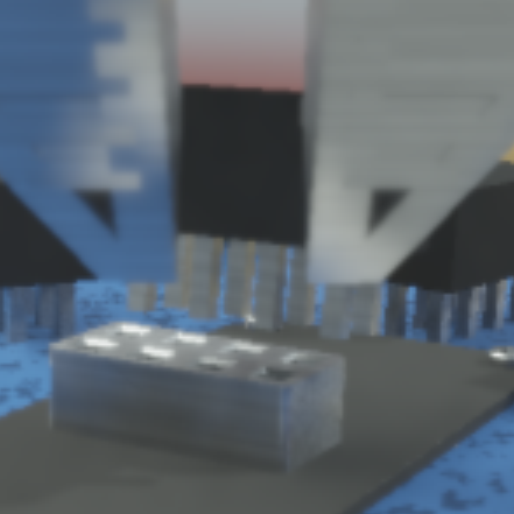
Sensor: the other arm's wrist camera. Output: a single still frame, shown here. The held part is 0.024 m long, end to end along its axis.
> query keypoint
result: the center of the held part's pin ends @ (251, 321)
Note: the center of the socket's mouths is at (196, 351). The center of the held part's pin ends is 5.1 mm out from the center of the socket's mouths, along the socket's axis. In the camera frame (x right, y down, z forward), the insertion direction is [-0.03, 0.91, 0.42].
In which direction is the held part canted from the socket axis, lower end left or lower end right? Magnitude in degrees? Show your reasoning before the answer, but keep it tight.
Lower end at (251, 321)
20 mm back along its center line: (267, 133)
If it were straight, that would be at (257, 133)
The difference has a component of 10.9 px right
At about 9.35 px/mm, that's 10.9 / 9.35 = 1.2 mm
Its top leans asin(1.2 / 20) = 3° that way, so its lower end points left
Final answer: Left, 3°

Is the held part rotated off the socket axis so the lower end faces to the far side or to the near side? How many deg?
Near side, 7°

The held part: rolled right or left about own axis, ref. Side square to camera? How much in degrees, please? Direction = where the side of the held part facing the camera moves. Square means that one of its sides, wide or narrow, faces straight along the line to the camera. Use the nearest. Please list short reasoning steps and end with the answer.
Across its lower end, its midline runs from (150, 307) to (359, 336)
Square to the camera, that would run from (133, 311) to (369, 332)
So it's rolled about 27° left
Final answer: Left, 27°

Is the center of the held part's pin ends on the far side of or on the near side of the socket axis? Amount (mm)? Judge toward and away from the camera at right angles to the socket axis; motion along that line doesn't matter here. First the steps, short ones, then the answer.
Lower end at (251, 321), socket at (196, 351)
Gap along the axis ≈ 5.1 mm
Pushed straight in, it lands at (250, 366)
Its miss has a component of 13.7 px to the near side
Scale that way ≈ 2.2 px/mm
Offset = 13.7 / 2.2 = 6.2 mm
Final answer: Near side, 6.2 mm

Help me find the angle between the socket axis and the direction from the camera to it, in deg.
76°

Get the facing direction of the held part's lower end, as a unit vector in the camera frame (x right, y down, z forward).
[-0.08, 0.95, 0.30]

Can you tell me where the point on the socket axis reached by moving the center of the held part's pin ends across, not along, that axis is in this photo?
(197, 307)
